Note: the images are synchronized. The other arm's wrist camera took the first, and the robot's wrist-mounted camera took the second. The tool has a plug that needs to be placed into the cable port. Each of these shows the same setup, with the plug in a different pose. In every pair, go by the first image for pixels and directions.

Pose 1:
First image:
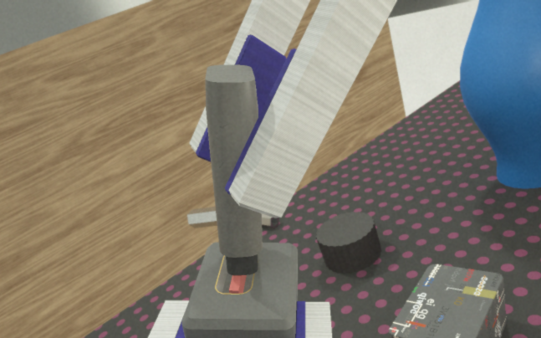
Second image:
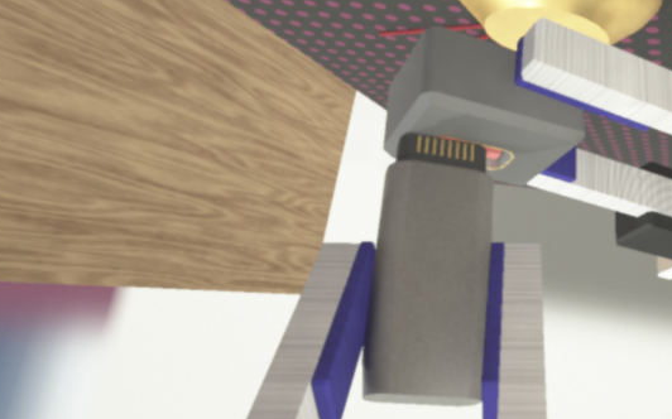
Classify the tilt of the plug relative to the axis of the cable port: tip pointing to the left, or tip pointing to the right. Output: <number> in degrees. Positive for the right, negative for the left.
-2

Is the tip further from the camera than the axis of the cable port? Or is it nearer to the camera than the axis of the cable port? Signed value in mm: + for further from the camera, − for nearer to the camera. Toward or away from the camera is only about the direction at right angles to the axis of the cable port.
5.4

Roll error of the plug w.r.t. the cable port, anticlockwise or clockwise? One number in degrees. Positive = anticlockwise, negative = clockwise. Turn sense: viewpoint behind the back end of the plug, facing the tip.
10
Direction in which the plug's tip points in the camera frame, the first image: [-0.03, 0.84, 0.55]
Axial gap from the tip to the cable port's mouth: 0.4 mm

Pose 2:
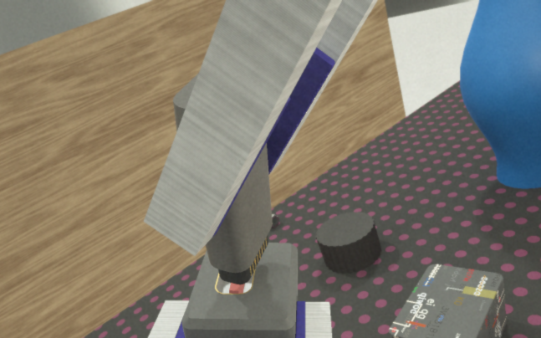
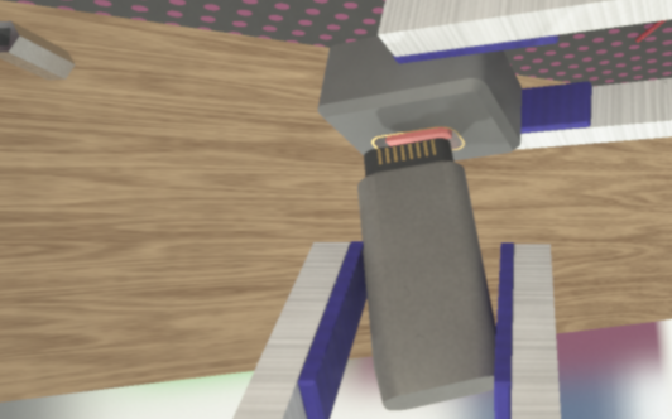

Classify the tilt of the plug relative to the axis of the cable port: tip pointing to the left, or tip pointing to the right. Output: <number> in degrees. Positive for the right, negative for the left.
2

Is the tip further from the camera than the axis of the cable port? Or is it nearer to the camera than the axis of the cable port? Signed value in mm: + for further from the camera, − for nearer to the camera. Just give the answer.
0.3

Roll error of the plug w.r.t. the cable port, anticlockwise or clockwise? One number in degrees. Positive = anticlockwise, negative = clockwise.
-17
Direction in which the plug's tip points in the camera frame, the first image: [0.00, 0.67, 0.75]
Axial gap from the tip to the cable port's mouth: 3.6 mm

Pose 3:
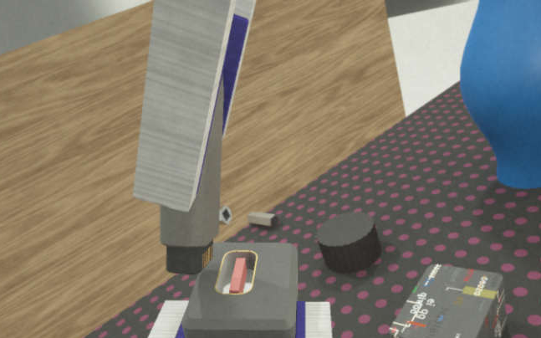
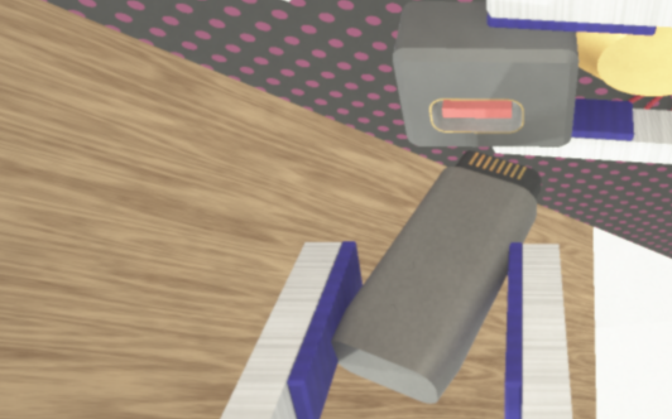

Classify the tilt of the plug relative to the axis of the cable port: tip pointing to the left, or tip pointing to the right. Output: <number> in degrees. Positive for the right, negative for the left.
-10

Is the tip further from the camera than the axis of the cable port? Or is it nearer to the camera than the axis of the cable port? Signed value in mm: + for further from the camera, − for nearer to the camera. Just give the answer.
-2.1

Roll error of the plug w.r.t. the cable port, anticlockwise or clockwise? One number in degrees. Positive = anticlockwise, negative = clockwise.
0
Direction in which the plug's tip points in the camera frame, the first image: [-0.08, 0.97, 0.23]
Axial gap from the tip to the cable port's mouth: 5.9 mm

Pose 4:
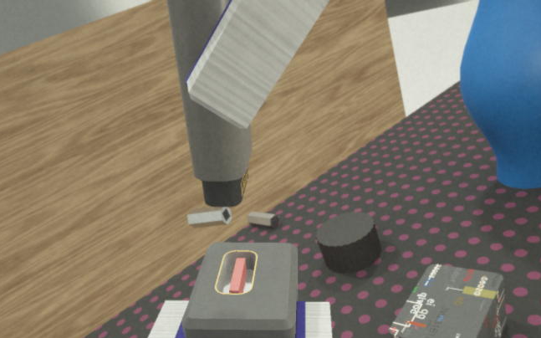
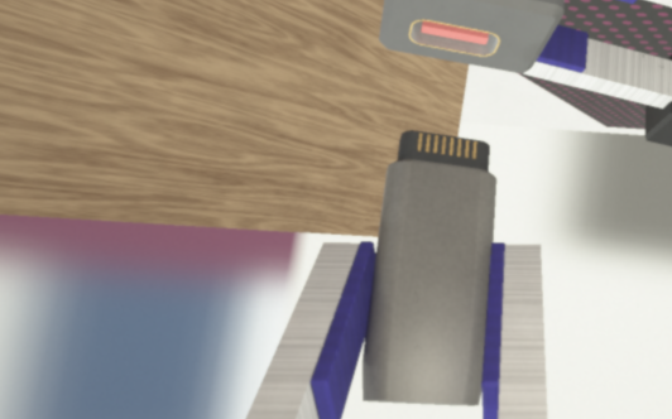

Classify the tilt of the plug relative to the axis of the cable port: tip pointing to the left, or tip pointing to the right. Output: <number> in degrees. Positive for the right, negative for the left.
0

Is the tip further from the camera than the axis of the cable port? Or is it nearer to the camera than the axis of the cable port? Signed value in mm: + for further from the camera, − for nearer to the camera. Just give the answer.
-0.1

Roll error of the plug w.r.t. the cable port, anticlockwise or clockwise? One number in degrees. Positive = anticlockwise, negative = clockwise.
0
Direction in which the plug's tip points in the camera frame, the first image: [0.00, 0.82, 0.57]
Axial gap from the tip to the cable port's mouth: 23.6 mm

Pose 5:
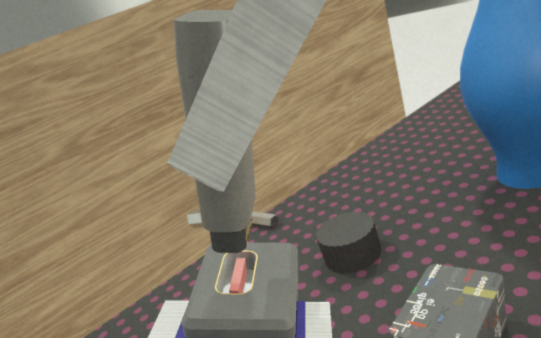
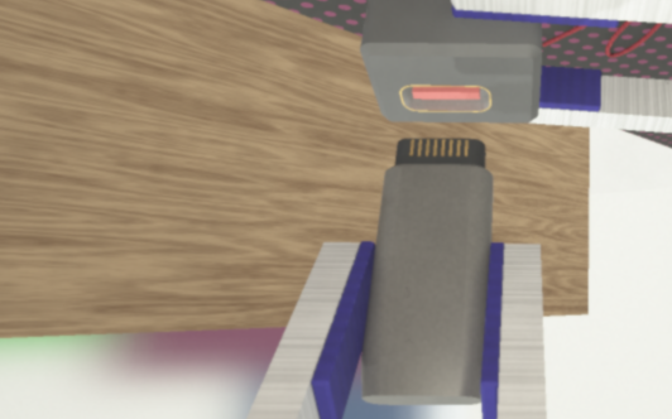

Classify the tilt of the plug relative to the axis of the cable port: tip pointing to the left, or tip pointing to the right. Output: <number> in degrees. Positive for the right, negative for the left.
0

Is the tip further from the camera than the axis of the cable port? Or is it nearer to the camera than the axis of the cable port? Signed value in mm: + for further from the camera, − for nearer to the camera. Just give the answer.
0.0

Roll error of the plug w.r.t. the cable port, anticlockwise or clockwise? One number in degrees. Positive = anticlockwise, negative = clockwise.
0
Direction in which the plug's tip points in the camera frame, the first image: [0.00, 0.82, 0.57]
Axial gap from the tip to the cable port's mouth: 11.6 mm
